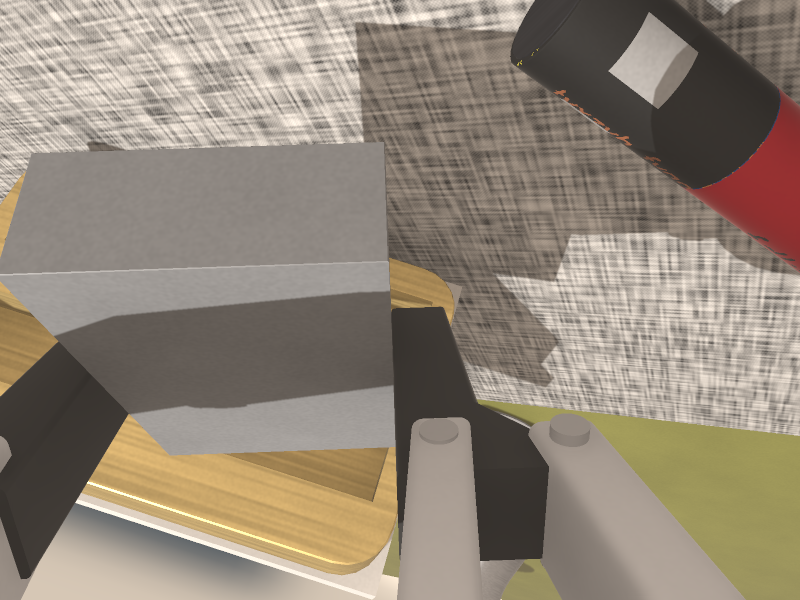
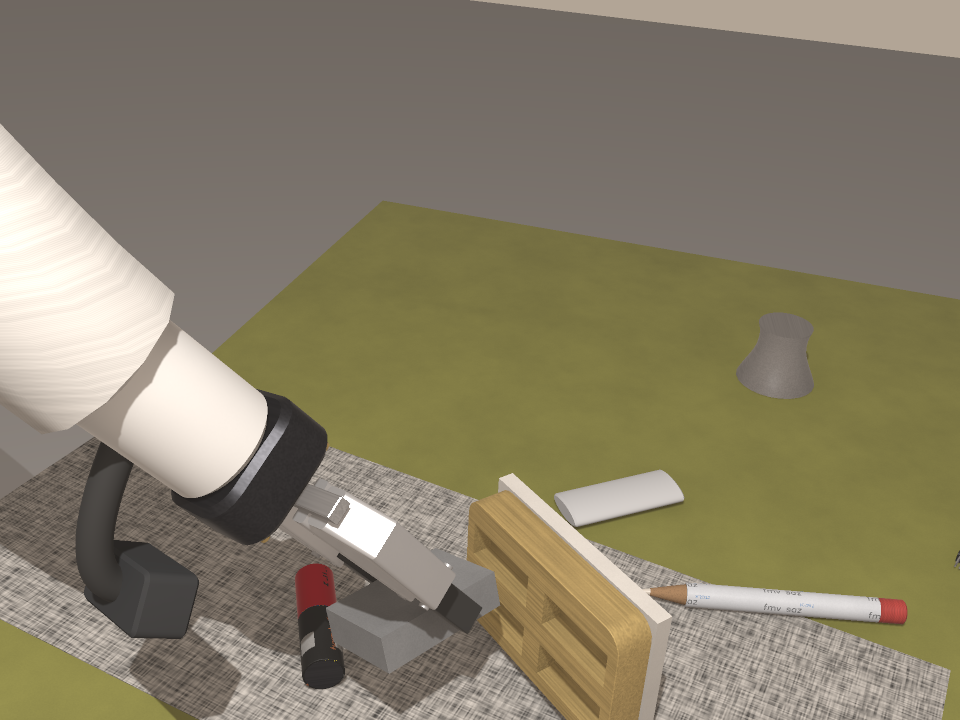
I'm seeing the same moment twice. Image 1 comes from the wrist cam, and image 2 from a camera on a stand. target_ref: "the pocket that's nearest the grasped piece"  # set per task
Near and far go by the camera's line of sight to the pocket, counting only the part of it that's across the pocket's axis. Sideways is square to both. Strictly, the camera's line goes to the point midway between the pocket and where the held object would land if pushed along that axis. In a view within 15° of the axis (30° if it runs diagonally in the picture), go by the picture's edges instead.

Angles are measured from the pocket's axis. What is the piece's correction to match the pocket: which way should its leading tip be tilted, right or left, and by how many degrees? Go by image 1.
Left, 8 degrees
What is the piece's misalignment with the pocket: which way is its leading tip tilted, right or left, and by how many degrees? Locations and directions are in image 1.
Right, 8 degrees
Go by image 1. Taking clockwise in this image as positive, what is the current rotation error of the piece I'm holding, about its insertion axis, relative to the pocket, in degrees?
-18°
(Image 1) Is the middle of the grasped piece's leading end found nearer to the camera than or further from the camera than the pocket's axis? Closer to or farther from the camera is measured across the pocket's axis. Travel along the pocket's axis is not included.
Nearer
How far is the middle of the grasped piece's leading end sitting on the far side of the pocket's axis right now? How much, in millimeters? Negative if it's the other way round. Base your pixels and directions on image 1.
-2
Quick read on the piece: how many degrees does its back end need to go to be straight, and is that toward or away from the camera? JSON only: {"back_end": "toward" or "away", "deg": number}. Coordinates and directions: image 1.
{"back_end": "toward", "deg": 3}
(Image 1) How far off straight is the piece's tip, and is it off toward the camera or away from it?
3°, toward the camera
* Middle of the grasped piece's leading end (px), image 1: [285, 407]
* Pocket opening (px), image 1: [289, 428]
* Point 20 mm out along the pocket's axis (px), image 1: [288, 398]
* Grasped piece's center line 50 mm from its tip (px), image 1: [230, 275]
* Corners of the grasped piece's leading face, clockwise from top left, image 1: [181, 371], [393, 363], [396, 447], [170, 455]
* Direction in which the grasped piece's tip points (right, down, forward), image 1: [0.01, 0.50, 0.87]
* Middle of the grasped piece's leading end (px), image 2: [467, 575]
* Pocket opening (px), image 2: [499, 564]
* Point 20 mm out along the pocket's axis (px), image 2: [465, 579]
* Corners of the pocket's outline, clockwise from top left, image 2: [474, 523], [528, 576], [525, 607], [473, 553]
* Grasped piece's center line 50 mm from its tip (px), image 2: [384, 623]
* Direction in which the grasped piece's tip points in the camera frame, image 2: [0.74, -0.31, 0.59]
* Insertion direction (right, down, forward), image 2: [0.83, -0.26, 0.50]
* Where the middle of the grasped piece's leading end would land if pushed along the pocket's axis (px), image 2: [499, 561]
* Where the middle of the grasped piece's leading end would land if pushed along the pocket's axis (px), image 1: [286, 435]
